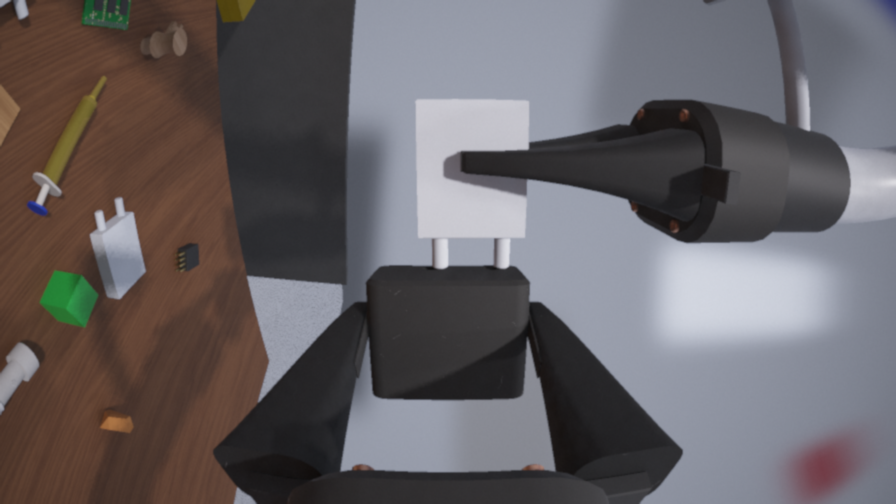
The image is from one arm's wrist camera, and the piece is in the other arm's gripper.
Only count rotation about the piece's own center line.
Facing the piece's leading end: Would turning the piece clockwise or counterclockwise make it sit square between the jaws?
clockwise

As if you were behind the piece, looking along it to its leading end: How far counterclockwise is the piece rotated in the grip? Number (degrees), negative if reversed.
-3
